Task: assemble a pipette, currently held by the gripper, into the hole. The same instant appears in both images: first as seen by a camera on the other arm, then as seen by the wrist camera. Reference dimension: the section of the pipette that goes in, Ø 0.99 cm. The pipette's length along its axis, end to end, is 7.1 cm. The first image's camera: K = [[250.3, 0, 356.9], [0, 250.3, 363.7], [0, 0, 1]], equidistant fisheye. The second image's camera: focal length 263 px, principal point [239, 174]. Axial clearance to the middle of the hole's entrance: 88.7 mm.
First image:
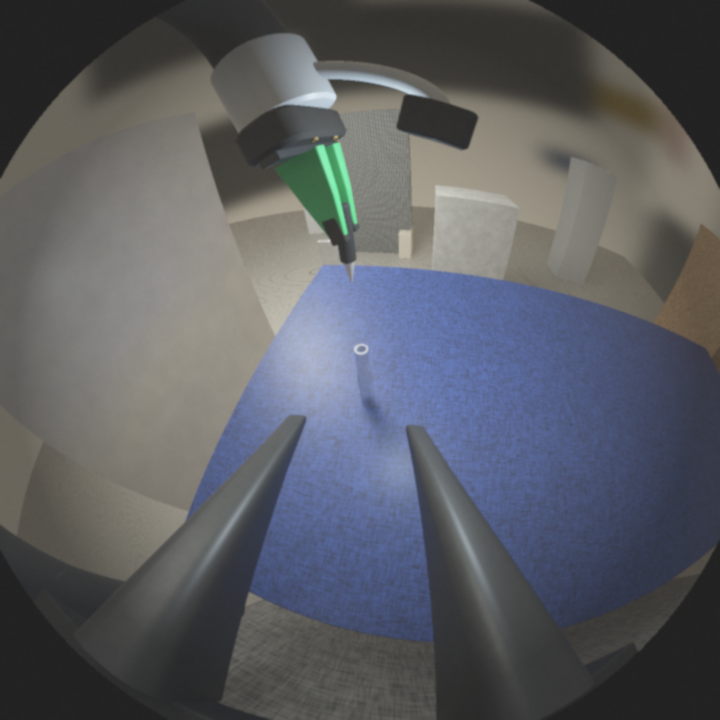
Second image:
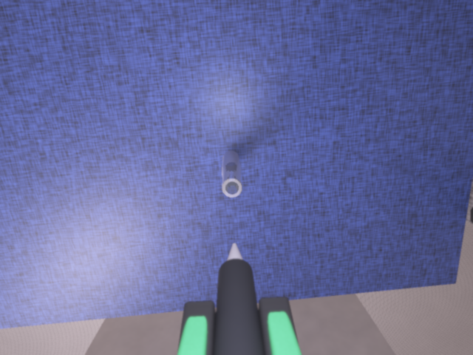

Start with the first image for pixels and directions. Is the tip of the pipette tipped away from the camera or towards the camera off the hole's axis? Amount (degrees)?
0°
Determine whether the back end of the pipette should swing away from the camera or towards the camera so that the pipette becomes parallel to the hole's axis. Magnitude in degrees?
0°
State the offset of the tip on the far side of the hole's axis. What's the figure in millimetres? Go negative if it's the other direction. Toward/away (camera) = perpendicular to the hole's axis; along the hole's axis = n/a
0.0
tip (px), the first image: [351, 281]
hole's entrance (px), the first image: [361, 349]
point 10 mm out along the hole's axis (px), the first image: [360, 342]
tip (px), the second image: [234, 244]
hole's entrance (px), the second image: [232, 188]
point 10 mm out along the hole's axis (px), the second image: [232, 192]
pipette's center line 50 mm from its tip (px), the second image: [237, 330]
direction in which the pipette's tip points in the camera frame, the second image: [-0.04, -0.26, 0.96]
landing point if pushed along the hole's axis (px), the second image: [232, 188]
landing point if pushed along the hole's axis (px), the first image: [361, 349]
